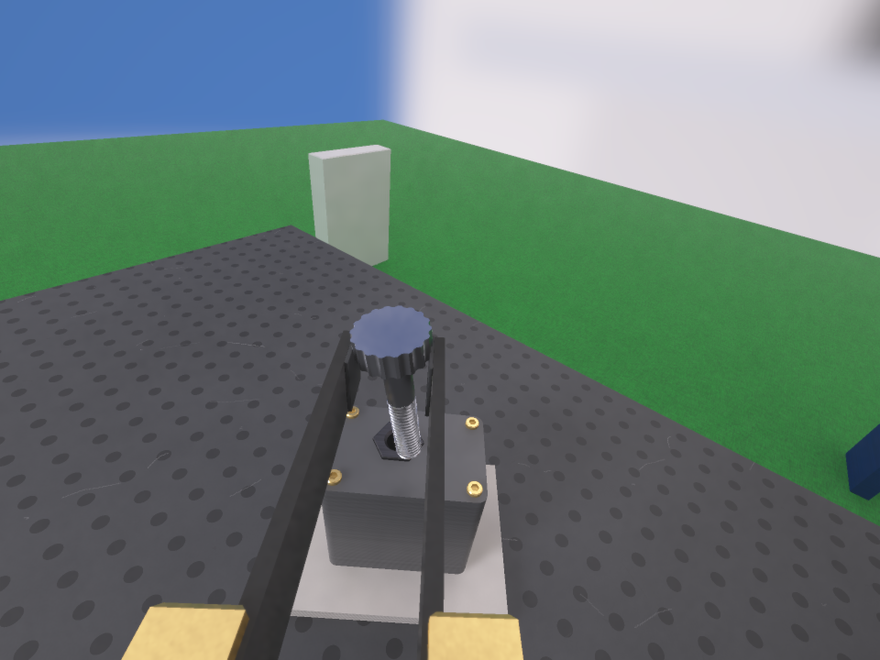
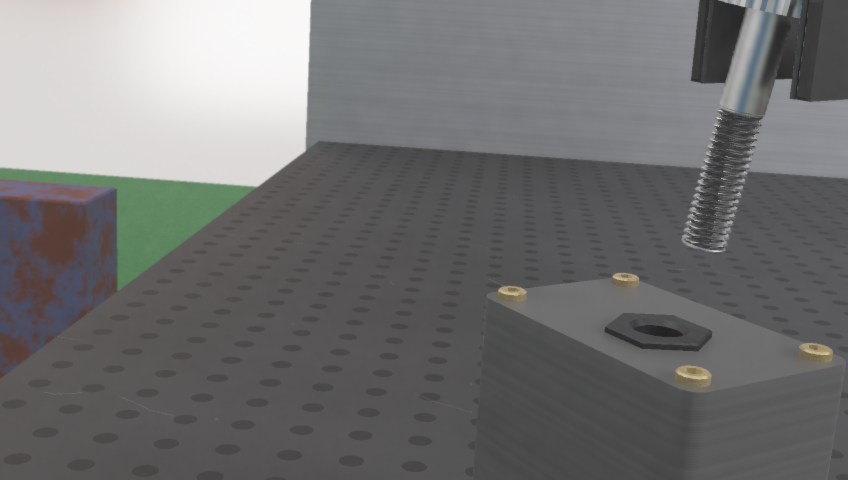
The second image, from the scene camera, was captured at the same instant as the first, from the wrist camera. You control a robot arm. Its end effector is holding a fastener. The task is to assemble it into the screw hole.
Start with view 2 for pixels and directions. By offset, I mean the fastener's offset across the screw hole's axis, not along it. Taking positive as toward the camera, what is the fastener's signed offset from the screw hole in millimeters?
-15.4 mm
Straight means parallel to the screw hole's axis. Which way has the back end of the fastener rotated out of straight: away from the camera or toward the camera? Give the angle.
Toward the camera, 3°
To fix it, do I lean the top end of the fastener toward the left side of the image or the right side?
Left side
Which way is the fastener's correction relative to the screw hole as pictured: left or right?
Left
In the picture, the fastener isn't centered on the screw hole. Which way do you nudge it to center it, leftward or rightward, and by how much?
Leftward, 7.1 mm
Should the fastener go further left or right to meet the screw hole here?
left
